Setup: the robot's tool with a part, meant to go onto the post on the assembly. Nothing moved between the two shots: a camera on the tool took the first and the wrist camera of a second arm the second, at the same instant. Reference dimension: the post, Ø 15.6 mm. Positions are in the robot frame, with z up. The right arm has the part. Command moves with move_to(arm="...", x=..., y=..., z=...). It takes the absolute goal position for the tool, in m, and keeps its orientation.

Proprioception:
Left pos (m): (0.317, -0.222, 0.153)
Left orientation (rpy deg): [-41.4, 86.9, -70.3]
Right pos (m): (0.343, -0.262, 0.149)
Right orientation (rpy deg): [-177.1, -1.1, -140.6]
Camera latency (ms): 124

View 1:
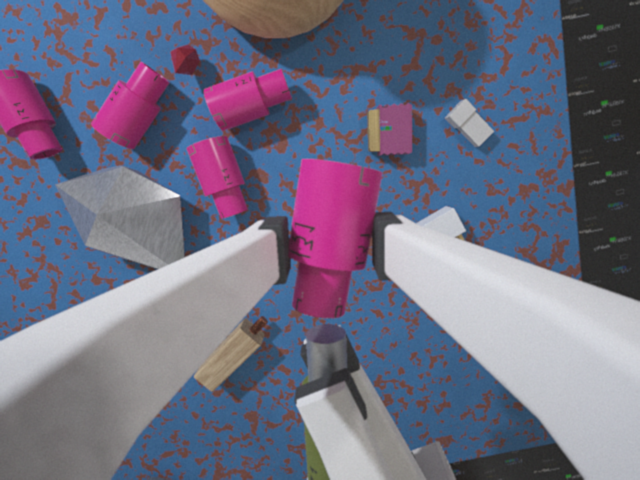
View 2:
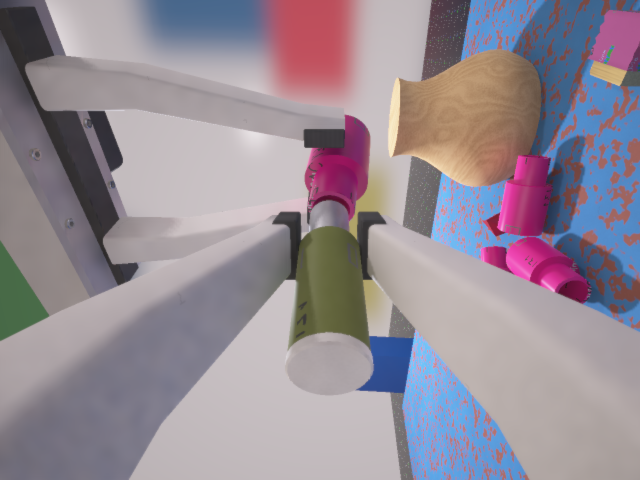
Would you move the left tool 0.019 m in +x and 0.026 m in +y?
move_to(arm="left", x=0.336, y=-0.196, z=0.153)
